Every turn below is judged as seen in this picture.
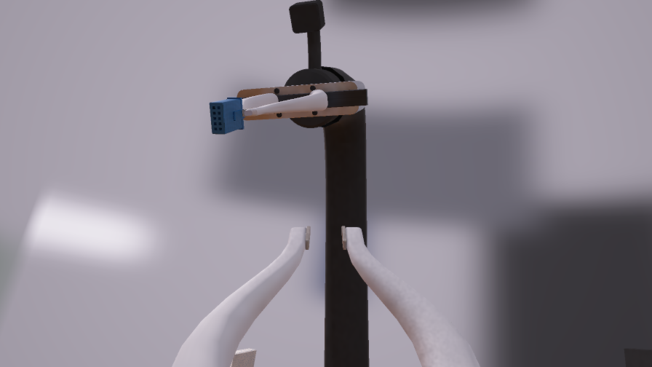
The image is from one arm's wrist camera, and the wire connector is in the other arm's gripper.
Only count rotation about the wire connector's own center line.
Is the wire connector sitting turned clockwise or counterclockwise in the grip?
Clockwise

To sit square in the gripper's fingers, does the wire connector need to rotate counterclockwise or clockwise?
Counterclockwise
